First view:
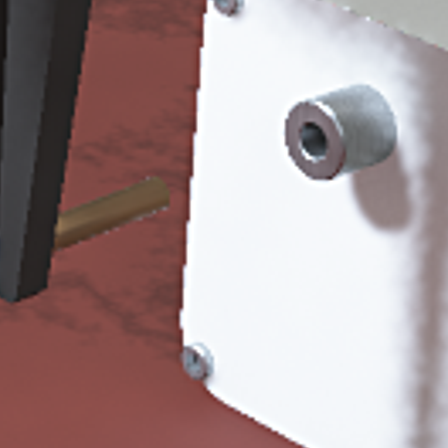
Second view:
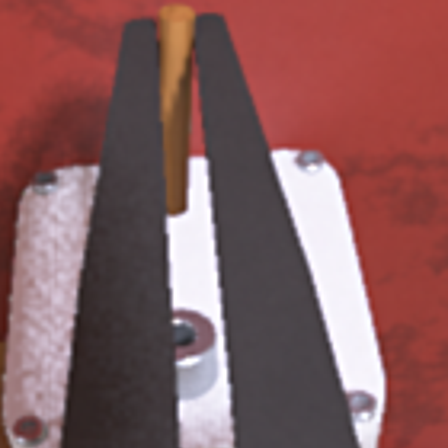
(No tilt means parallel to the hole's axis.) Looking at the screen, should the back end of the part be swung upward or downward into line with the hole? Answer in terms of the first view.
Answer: upward
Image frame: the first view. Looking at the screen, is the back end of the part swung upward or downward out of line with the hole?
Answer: downward
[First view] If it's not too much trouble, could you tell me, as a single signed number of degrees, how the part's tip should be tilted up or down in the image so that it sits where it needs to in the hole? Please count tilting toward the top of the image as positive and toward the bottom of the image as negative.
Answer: -2°
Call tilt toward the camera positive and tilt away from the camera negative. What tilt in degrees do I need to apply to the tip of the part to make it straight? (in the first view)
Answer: -7°
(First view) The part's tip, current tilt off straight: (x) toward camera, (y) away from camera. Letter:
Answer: x
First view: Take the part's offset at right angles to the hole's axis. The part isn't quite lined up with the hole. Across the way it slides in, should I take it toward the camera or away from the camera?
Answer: toward
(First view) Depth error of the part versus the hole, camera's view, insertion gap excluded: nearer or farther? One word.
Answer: farther
